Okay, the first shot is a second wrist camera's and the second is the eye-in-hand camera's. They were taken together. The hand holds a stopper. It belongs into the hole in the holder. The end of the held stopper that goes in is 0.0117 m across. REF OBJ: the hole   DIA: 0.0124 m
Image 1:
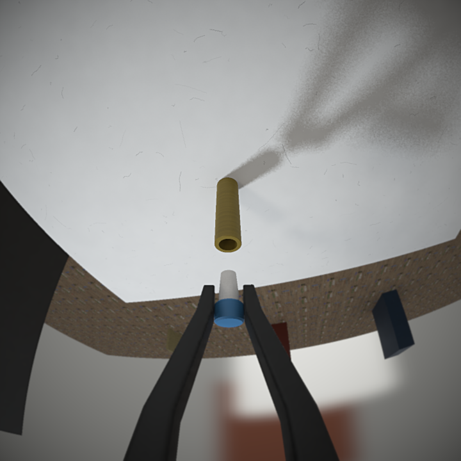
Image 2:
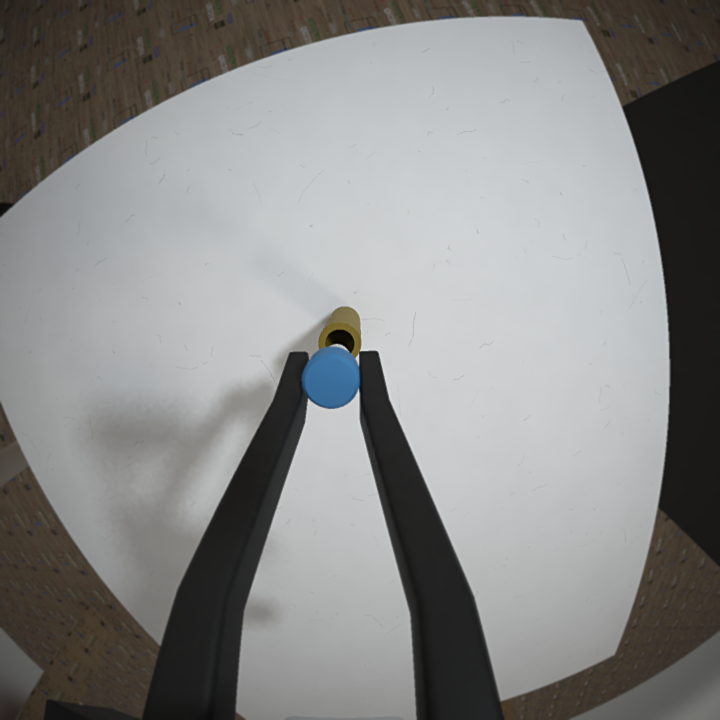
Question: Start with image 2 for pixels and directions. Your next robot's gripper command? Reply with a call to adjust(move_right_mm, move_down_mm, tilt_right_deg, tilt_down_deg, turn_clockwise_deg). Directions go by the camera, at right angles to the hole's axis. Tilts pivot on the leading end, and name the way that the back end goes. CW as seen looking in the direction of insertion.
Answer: adjust(0.1, -0.1, 0, 1, 0)
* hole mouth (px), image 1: (228, 244)
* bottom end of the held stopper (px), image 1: (228, 274)
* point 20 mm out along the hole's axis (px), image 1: (228, 270)
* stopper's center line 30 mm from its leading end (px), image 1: (229, 320)
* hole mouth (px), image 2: (339, 343)
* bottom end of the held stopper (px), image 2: (336, 356)
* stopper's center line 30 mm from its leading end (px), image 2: (330, 381)
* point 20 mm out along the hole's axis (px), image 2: (337, 354)
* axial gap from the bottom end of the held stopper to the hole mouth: 23.0 mm
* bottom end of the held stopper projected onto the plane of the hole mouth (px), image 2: (339, 343)
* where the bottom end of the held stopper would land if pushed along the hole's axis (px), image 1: (228, 244)
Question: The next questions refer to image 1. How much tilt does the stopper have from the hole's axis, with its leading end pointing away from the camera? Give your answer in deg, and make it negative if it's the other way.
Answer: -1
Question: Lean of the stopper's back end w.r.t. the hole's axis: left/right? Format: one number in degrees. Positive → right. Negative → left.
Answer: 0
